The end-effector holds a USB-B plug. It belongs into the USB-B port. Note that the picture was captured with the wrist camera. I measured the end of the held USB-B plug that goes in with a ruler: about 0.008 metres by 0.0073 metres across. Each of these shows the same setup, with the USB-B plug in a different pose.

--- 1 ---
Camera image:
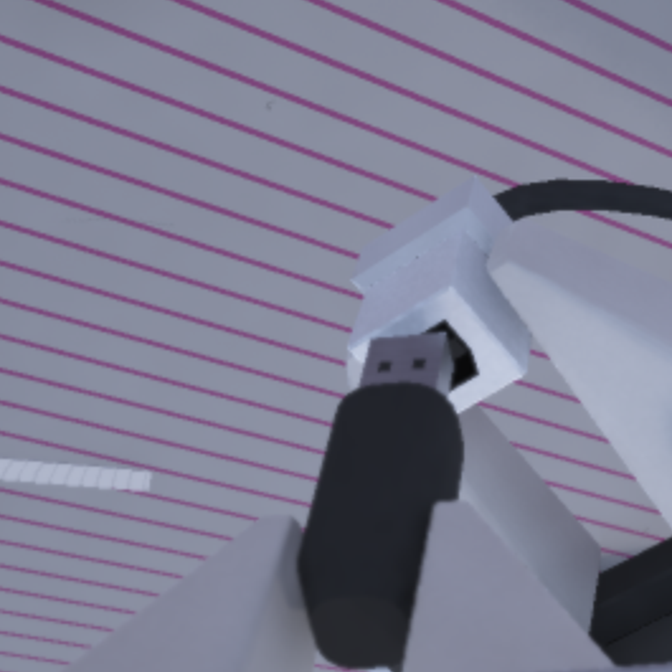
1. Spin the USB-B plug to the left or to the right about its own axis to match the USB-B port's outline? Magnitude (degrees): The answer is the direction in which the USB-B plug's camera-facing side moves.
left, 29°
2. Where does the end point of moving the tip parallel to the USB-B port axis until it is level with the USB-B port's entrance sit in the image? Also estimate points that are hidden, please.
[417, 351]
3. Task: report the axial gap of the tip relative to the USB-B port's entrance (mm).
2.2 mm

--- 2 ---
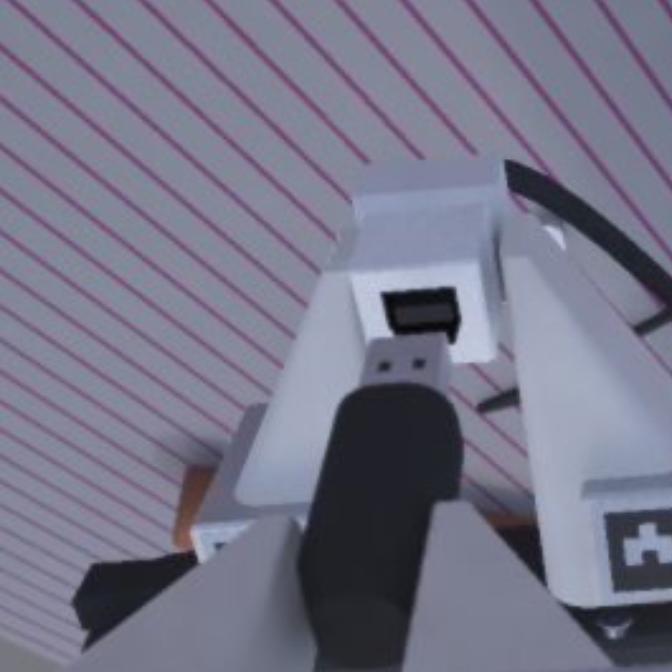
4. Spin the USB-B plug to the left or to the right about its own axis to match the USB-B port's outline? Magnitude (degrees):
0°
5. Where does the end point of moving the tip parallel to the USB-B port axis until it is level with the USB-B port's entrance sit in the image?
[423, 318]
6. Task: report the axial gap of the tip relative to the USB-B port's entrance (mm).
8.6 mm

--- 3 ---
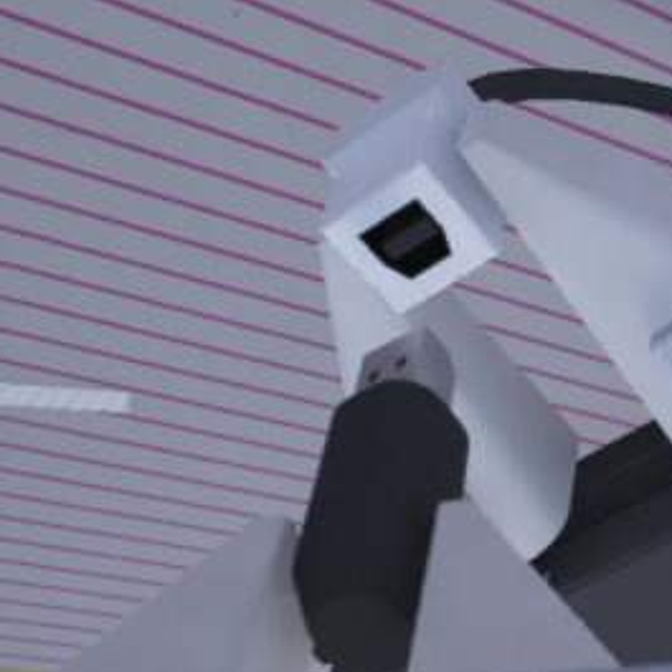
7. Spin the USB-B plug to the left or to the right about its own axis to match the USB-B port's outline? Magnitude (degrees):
left, 4°
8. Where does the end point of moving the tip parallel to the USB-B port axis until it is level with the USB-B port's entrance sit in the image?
[425, 312]
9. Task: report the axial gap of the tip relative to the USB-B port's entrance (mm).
9.6 mm
